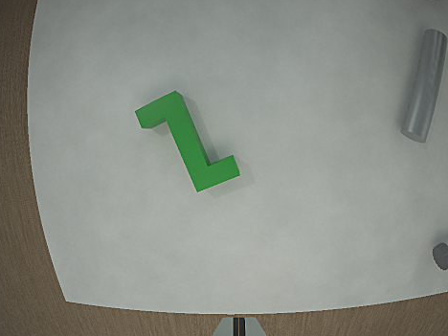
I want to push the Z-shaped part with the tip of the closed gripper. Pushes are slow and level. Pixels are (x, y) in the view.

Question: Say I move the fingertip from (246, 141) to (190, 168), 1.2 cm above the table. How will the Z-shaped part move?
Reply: It slides, and turns clockwise by about 25° (seen from above).
